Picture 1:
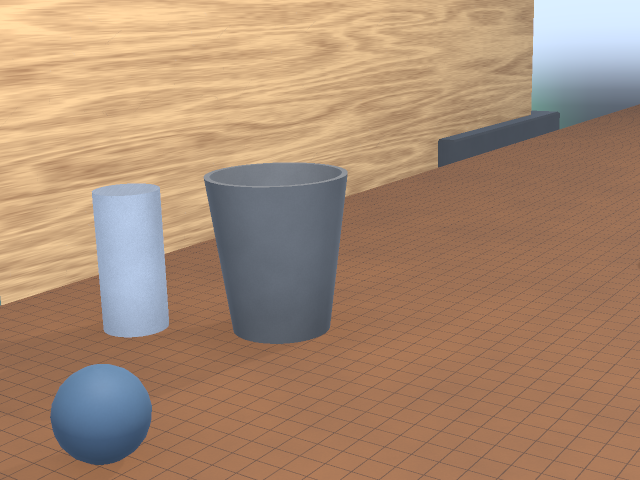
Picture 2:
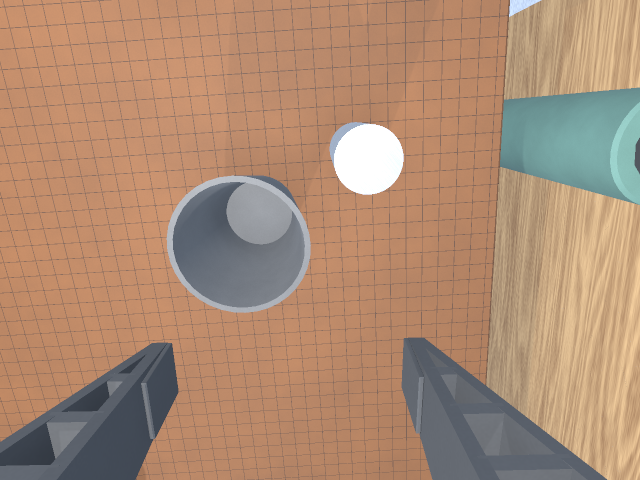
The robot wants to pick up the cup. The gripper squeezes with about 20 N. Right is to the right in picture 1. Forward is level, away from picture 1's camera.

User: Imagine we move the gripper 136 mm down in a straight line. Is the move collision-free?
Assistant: Yes.
